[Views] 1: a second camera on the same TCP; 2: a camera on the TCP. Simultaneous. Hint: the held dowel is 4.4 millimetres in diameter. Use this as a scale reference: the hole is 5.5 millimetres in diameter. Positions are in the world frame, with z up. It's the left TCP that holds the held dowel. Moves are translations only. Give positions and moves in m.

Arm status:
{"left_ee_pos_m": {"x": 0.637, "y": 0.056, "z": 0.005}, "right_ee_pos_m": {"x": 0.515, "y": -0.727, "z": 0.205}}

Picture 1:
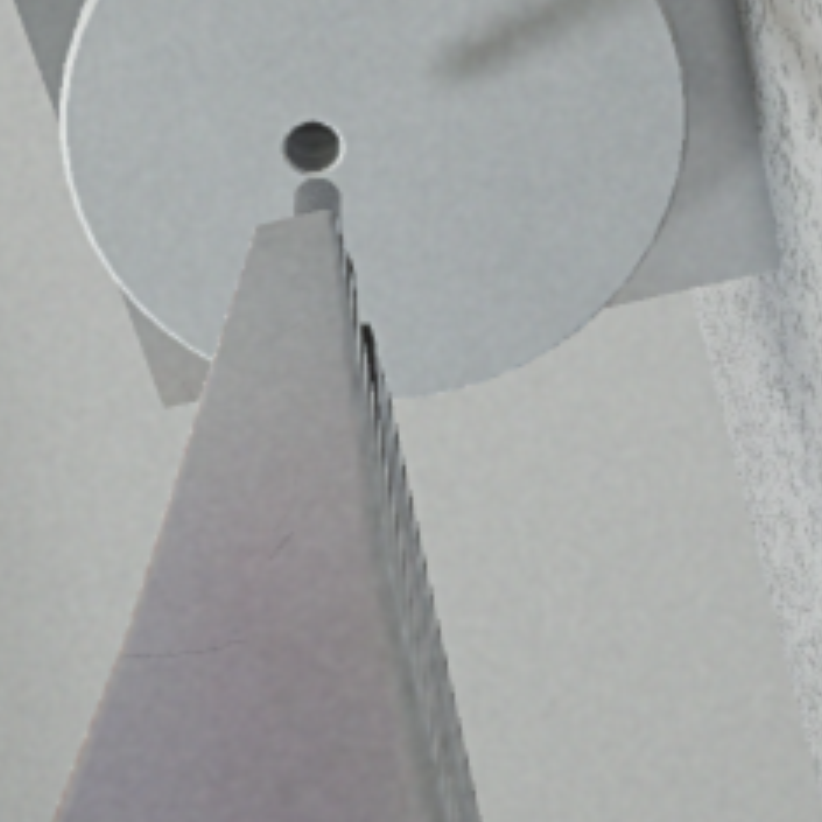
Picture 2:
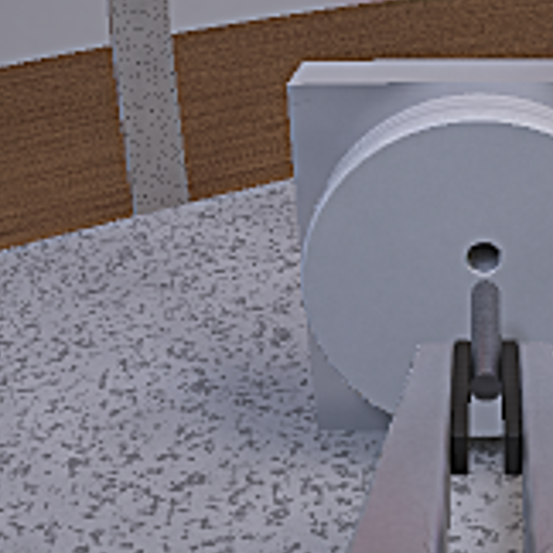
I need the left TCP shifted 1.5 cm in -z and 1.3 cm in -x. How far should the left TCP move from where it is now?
{"x": -0.013, "y": 0.000, "z": -0.015}
